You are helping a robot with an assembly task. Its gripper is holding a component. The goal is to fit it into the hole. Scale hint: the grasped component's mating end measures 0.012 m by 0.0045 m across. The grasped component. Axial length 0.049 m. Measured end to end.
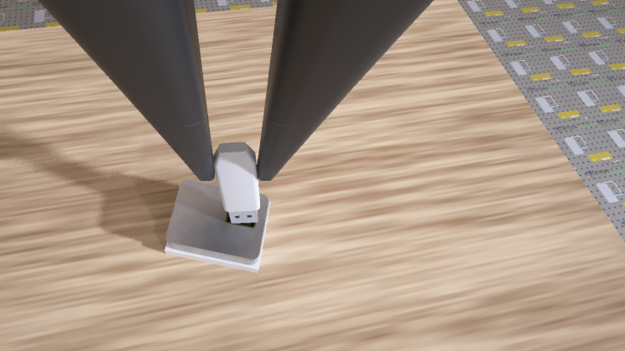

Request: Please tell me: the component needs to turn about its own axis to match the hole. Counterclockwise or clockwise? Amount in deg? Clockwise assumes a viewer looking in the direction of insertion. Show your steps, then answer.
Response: Across its tip, its midline runs from (231, 219) to (257, 218)
Matched to the hole, that would run from (231, 217) to (257, 220)
So it's rolled about 11° counterclockwise
So: 11° clockwise

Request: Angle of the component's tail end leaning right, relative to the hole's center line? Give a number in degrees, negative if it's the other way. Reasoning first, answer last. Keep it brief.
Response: Tip at (244, 218)
30 mm back along its center line: (237, 179)
If it were straight, that would be at (249, 197)
The difference has a component of 14.6 px left
At about 2.65 px/mm, that's 14.6 / 2.65 = 5.5 mm
Its tail end leans asin(5.5 / 30) = 11° that way, so its tip points right
So: -11

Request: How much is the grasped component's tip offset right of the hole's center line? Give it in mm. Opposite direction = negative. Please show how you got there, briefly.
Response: Tip at (244, 218), hole at (241, 219)
Gap along the axis ≈ 1.4 mm
Pushed straight in, it lands at (244, 219)
Its miss has a component of 3.1 px right
Scale that way ≈ 2.21 px/mm
Offset = 3.1 / 2.21 = 1.4 mm
So: 1.4

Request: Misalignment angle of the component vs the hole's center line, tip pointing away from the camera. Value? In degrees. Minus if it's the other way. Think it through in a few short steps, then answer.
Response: Tip at (244, 218)
30 mm back along its center line: (237, 179)
If it were straight, that would be at (249, 197)
The difference has a component of 16.1 px away from the camera
At about 2.48 px/mm, that's 16.1 / 2.48 = 6.5 mm
Its tail end leans asin(6.5 / 30) = 13° that way, so its tip points toward the camera
So: -13

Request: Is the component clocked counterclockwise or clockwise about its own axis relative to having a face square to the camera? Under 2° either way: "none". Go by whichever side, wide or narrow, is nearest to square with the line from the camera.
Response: clockwise

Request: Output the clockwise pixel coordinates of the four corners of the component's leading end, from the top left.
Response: (231, 215), (257, 213), (257, 222), (231, 223)

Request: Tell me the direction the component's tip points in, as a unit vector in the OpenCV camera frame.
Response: [0.10, 0.60, 0.80]

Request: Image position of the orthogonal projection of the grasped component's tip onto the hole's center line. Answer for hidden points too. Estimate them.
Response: (241, 218)
